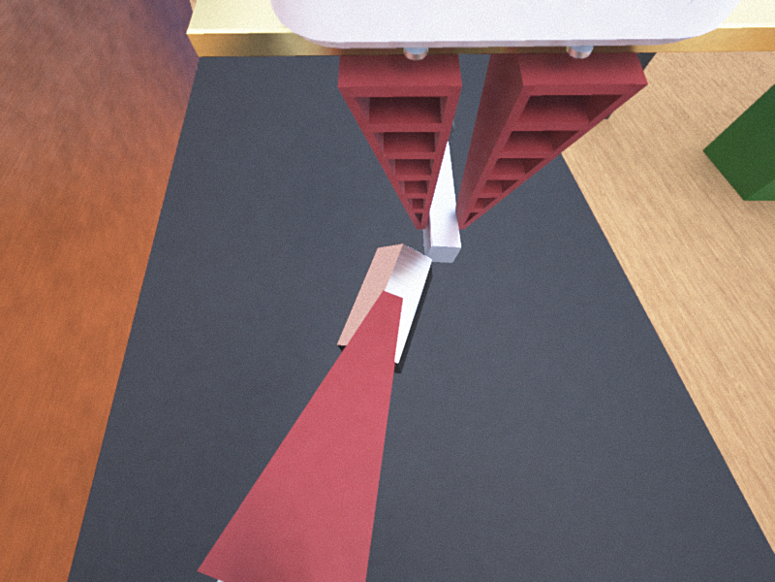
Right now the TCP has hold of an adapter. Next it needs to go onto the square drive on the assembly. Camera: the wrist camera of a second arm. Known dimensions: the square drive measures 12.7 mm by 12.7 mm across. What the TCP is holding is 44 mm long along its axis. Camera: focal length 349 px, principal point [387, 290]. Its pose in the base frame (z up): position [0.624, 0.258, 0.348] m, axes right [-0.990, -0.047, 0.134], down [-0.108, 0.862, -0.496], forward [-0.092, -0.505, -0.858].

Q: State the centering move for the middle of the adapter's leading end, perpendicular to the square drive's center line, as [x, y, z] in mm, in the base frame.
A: [-15.8, -1.1, 0.8]
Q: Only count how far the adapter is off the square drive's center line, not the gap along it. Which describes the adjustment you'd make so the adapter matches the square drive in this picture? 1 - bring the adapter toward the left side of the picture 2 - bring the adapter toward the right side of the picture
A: 2
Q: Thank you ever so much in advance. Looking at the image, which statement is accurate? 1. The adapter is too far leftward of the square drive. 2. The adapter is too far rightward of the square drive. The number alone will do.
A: 1
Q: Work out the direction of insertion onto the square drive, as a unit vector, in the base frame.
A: [0.07, -0.99, 0.08]
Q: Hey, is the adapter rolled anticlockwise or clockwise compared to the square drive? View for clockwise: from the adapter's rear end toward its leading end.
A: clockwise
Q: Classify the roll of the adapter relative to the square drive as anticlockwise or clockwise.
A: clockwise
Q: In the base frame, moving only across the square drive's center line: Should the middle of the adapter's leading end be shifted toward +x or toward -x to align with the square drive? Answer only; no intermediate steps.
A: -x
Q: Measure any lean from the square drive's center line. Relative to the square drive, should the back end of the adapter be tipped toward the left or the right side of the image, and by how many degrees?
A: Toward the right side, 19 degrees
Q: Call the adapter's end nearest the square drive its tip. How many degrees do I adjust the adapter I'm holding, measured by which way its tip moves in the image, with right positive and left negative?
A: -19°
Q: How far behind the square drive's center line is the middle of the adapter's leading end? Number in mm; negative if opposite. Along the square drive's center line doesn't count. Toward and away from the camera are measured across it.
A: -3.4
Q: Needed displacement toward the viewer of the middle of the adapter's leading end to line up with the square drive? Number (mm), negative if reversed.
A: -3.4
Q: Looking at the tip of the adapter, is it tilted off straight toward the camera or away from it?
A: Away
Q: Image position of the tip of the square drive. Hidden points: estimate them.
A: [442, 254]
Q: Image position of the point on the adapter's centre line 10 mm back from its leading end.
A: [398, 282]
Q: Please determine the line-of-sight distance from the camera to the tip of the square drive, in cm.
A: 15.1 cm
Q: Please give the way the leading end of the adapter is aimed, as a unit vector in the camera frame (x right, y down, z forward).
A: [0.32, -0.84, 0.43]
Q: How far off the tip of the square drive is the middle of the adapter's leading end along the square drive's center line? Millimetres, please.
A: 4.3 mm
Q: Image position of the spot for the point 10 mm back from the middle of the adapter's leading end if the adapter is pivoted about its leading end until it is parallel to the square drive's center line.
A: [406, 283]
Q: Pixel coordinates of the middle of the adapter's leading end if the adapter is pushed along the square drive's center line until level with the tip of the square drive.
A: [405, 253]
